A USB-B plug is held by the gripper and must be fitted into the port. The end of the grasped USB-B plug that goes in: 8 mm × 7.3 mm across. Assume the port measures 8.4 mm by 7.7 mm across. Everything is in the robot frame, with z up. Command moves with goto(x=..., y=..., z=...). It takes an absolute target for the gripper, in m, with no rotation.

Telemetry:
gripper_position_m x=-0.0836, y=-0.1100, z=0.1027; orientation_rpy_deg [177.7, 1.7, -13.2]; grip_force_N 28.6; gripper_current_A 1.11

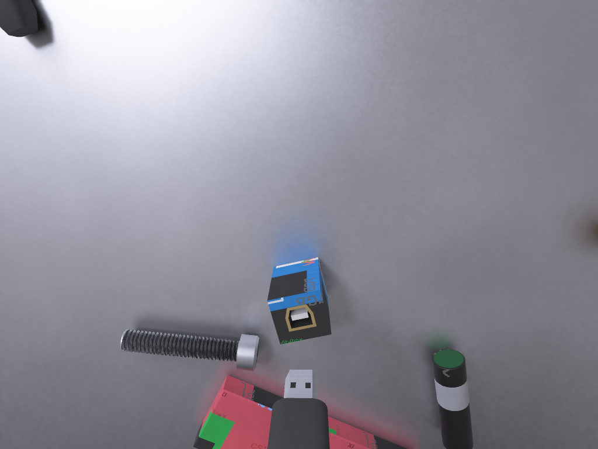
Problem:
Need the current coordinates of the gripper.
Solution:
x=-0.0836, y=-0.1100, z=0.1027
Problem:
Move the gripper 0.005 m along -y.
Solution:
goto(x=-0.0836, y=-0.1150, z=0.1027)
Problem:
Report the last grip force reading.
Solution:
28.6 N
